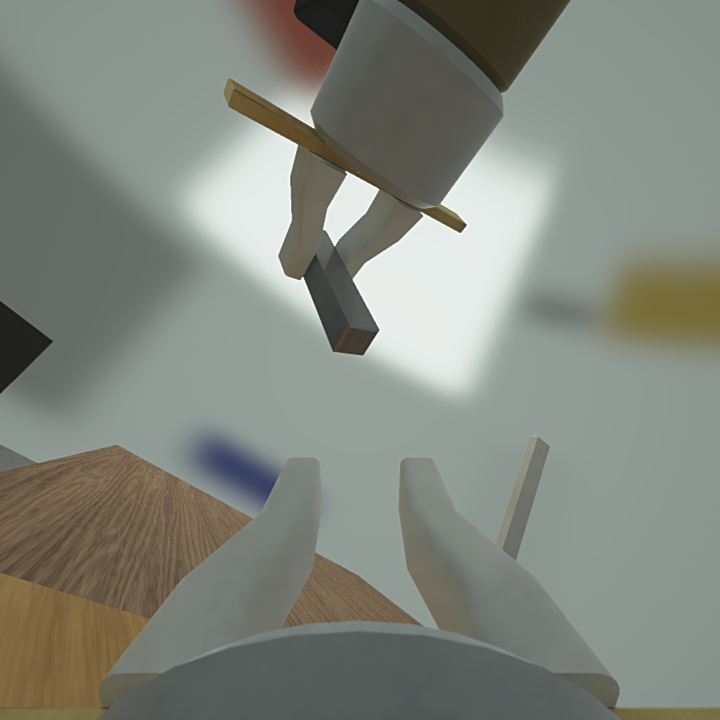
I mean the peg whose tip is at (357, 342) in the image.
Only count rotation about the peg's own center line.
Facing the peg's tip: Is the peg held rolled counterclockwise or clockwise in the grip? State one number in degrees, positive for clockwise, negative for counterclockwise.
-5
